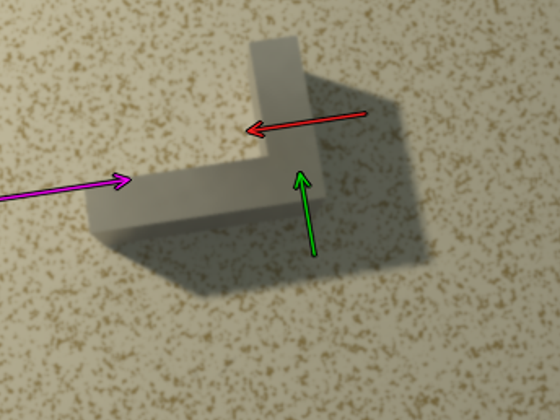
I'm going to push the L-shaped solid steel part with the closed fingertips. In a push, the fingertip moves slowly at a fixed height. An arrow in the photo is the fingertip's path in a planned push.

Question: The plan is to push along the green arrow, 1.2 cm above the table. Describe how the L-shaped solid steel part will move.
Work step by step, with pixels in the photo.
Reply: The push goes from [314, 255] to [300, 173].
In the photo, it goes mostly up.
The center of mass is at [231, 168].
The push's line passes right of the center of mass.
Pushing up, right of the center of mass, turns it counterclockwise.
Answer: It slides, and turns counterclockwise by about 20° (seen from above).
